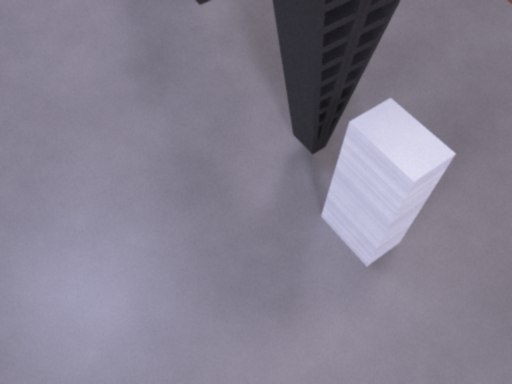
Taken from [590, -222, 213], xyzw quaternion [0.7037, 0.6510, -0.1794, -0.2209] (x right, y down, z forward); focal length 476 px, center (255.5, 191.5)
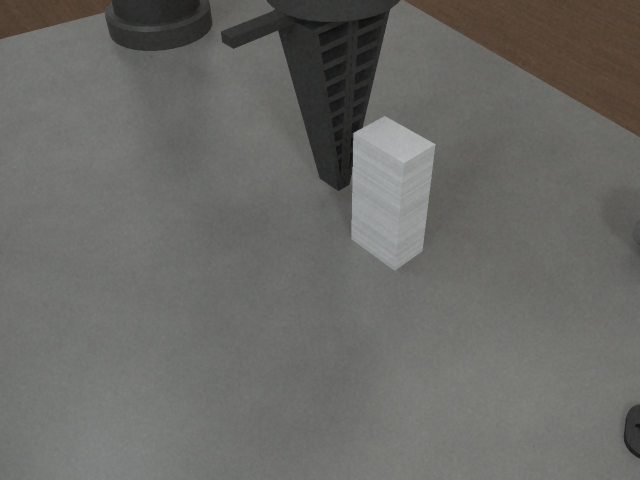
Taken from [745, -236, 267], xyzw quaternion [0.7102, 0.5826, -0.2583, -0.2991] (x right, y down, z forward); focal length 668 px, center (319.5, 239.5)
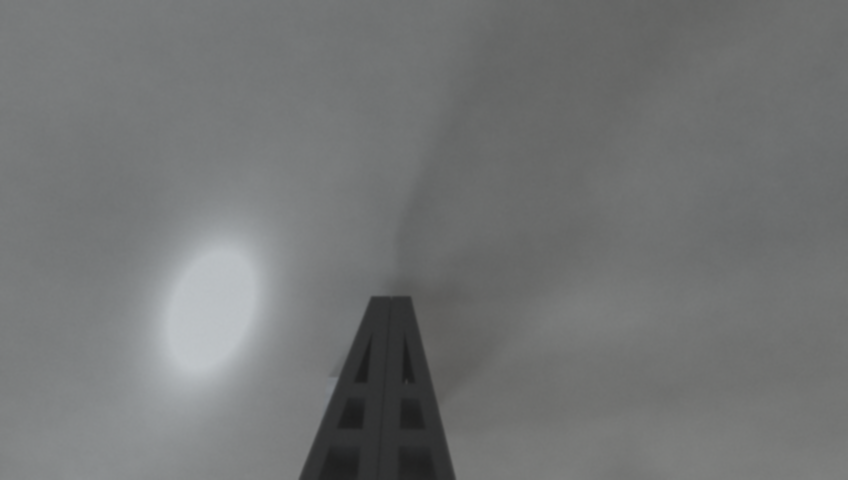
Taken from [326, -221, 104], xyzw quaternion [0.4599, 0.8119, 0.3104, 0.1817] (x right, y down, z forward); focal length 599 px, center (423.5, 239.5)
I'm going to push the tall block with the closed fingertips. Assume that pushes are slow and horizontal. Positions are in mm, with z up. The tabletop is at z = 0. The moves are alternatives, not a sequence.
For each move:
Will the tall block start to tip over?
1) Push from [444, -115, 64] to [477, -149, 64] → Yes.
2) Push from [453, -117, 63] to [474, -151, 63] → Yes.
